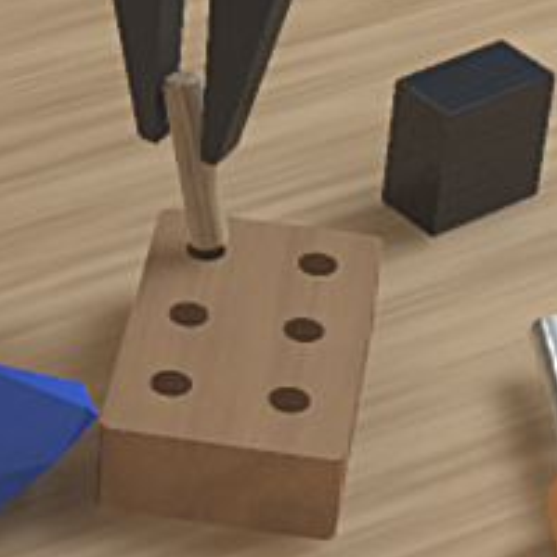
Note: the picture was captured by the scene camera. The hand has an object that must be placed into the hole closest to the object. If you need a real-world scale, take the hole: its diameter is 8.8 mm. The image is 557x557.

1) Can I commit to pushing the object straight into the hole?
Not yet. Tilt the object's top 13° right and 13° toward the camera, pivoting on its leading end. Shift the object 1.0 mm left and 1.0 mm away from the camera. Then guide it straight in.
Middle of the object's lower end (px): (210, 244)
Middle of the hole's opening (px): (205, 249)
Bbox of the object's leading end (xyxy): [195, 238, 225, 250]
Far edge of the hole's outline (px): (206, 237)
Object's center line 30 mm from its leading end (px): (187, 114)
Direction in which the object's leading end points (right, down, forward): [0.19, 0.90, 0.40]
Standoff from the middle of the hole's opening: 2.1 mm
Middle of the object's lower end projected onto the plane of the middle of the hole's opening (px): (210, 252)
